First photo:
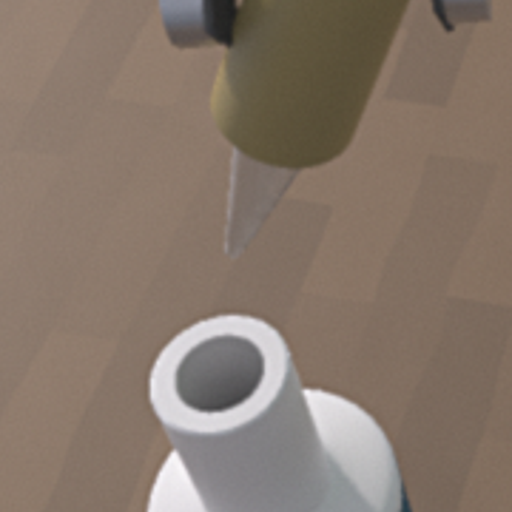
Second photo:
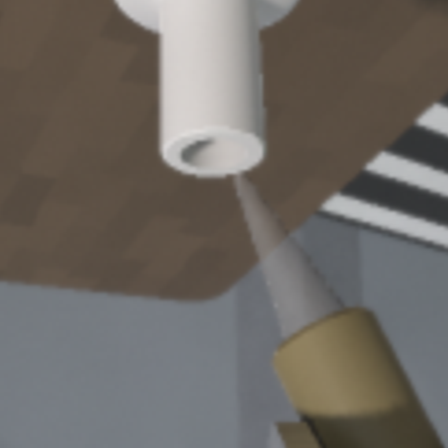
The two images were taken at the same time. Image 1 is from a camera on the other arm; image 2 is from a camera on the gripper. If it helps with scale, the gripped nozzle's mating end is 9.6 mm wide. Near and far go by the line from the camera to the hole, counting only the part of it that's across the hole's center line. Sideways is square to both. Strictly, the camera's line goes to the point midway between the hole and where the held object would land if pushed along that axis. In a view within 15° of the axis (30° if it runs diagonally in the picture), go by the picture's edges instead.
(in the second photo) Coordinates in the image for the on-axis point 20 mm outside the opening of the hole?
(217, 279)

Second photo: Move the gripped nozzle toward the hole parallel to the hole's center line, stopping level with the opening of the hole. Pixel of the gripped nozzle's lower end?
(236, 121)

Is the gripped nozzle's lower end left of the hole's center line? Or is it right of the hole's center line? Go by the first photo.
right

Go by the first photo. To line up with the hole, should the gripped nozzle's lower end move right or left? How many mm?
6 mm left

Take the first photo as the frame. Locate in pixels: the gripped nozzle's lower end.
(233, 251)

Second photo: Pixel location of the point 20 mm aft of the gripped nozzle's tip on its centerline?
(303, 299)

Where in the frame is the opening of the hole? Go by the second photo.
(214, 154)

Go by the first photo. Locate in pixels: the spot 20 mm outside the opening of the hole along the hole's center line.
(177, 274)

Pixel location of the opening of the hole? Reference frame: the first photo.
(219, 373)

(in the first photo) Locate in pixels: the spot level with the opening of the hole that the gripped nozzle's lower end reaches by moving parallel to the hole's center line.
(249, 292)

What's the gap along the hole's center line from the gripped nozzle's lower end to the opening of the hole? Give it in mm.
9 mm

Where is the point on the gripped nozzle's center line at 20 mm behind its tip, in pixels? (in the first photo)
(272, 145)

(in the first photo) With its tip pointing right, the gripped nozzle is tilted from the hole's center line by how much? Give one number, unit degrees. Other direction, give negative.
-22

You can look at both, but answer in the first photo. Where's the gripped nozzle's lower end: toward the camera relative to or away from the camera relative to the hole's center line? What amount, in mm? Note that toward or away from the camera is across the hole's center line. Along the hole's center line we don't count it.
9 mm away

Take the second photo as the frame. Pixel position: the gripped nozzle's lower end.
(239, 175)
